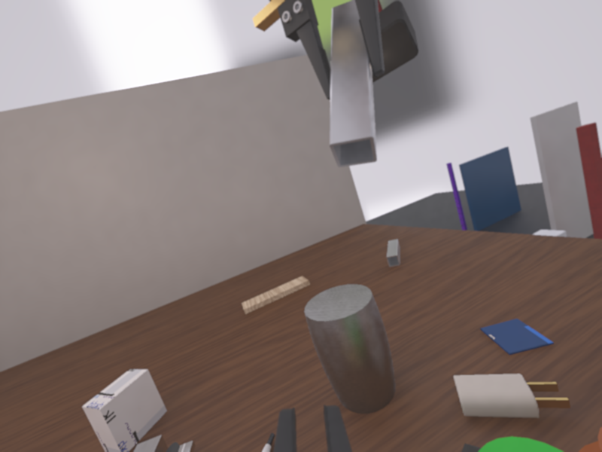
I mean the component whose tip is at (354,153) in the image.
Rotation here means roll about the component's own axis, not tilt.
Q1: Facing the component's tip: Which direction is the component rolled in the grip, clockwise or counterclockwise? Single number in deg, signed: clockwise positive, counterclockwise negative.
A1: 18
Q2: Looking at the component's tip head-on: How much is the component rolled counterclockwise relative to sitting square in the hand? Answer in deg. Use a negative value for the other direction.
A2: -18
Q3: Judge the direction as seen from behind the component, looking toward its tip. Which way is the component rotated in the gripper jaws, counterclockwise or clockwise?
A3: counterclockwise
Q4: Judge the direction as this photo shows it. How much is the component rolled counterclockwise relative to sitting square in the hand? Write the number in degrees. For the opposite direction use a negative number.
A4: -18
